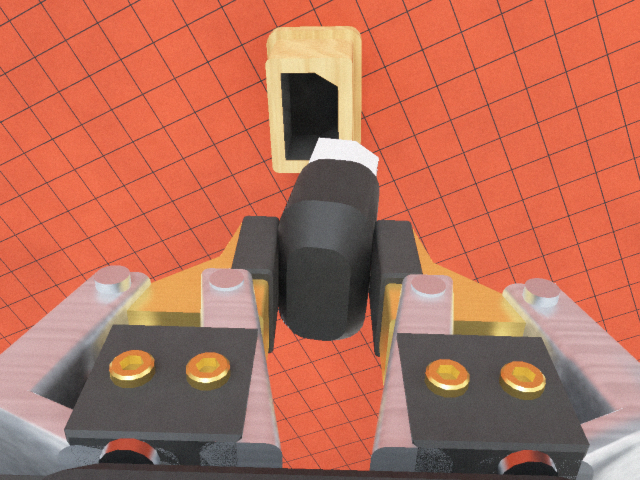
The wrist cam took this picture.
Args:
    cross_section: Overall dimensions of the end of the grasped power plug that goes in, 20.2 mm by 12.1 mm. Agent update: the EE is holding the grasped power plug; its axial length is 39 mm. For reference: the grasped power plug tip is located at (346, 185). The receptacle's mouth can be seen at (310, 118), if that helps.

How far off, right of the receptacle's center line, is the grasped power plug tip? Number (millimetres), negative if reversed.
9.4
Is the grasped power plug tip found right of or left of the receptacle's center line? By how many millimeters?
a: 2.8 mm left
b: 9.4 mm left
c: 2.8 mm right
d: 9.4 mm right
d
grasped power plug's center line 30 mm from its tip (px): (325, 265)
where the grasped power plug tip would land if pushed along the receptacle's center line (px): (348, 148)
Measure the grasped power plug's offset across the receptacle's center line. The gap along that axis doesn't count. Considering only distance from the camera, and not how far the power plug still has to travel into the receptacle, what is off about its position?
It is too far from the camera
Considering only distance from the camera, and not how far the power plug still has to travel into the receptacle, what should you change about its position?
Move it closer to the camera
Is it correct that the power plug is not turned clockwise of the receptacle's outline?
No
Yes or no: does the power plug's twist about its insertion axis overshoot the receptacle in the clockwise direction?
Yes
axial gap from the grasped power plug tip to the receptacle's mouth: 19.6 mm
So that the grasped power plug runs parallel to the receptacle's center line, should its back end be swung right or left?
right
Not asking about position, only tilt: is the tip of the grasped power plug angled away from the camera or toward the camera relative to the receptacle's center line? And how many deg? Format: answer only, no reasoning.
toward, 1°
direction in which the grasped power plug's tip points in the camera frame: [0.15, -0.50, 0.85]
